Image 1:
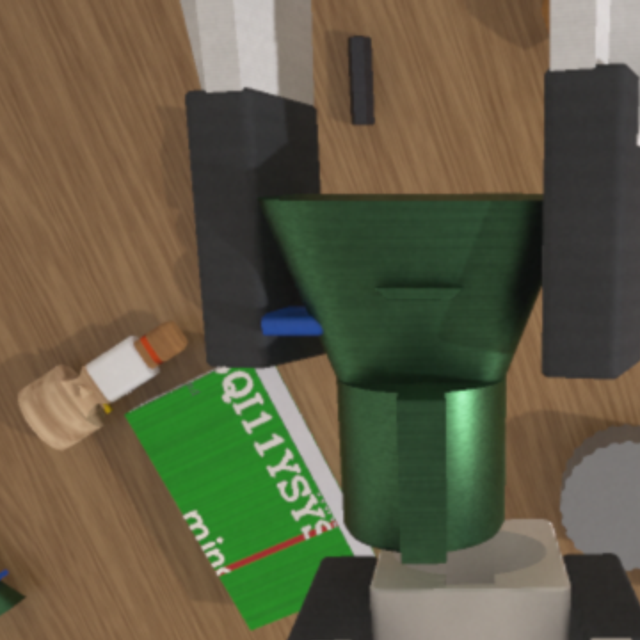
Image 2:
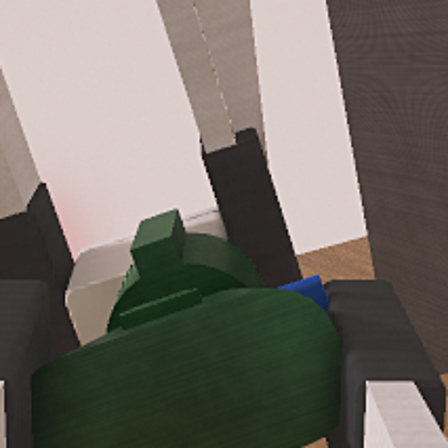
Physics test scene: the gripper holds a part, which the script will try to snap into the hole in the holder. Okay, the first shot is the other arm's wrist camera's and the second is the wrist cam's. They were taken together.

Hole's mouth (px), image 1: (470, 550)
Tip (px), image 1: (424, 524)
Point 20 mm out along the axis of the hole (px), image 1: (468, 422)
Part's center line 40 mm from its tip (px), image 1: (419, 227)
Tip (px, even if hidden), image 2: (193, 303)
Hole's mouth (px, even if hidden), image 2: (178, 364)
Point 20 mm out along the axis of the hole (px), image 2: (177, 417)
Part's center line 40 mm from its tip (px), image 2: (183, 391)
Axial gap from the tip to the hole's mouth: 7.7 mm
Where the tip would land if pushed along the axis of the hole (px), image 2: (193, 287)
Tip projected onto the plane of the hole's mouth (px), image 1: (425, 576)
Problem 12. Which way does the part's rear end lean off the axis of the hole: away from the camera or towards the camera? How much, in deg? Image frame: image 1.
Towards, 5°
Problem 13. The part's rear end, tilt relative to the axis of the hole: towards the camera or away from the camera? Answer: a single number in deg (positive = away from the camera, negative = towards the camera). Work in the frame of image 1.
-5
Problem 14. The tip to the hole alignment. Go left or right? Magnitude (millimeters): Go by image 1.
Right, 6.6 mm
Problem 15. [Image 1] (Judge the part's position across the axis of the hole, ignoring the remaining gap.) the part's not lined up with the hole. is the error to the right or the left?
to the left
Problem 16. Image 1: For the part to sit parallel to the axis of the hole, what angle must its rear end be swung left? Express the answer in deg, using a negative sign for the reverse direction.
0
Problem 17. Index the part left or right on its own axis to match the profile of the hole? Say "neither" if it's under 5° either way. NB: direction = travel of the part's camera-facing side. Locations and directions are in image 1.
neither
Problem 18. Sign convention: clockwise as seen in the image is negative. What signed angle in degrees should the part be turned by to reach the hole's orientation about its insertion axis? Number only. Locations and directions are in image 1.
-2
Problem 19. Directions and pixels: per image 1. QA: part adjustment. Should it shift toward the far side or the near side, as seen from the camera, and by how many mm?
Far side, 11.8 mm
